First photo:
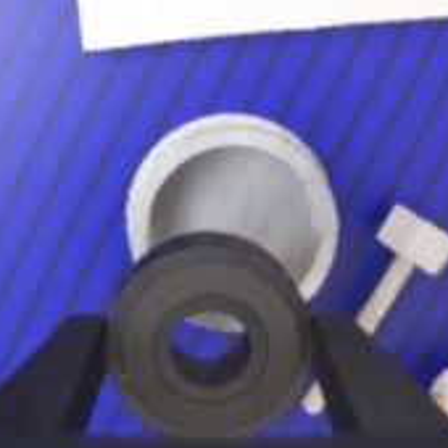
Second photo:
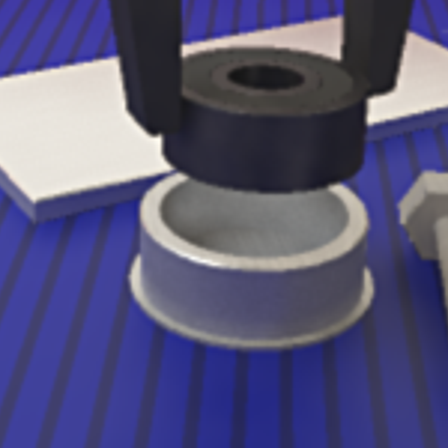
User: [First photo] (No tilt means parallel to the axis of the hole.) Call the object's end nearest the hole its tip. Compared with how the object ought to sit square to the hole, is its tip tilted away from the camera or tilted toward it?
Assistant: Away from the camera
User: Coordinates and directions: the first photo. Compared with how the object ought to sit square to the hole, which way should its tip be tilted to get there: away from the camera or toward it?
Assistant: Toward it
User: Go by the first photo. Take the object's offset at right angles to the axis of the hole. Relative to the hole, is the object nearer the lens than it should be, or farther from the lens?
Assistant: Farther
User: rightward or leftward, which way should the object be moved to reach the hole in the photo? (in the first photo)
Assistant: rightward
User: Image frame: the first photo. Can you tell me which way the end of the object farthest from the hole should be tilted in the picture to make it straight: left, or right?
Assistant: Left
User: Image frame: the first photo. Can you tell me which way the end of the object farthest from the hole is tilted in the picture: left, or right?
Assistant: Right
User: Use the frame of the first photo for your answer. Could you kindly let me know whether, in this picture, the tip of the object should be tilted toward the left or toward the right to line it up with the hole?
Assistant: The tip should be tilted toward the right.
